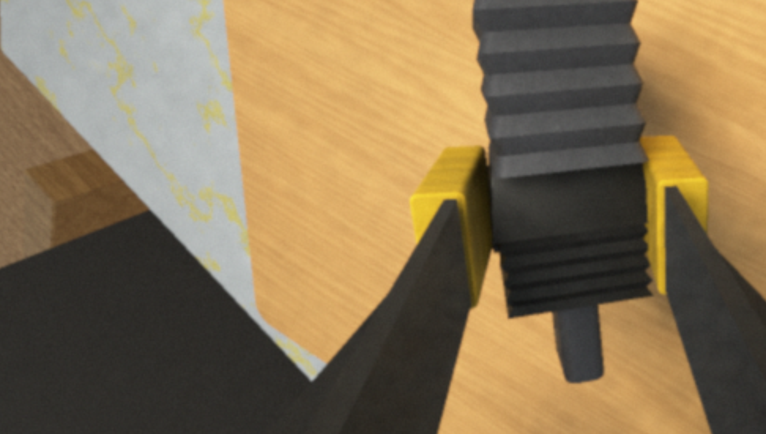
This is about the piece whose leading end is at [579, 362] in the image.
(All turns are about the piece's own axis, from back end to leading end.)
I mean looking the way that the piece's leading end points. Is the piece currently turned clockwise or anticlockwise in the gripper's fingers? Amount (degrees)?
anticlockwise, 8°
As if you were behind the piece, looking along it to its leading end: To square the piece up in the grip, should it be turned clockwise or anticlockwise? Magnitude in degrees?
clockwise, 8°
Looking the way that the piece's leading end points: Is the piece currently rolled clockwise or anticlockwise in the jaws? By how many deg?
anticlockwise, 8°
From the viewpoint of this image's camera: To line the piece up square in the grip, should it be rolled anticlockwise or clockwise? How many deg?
clockwise, 8°
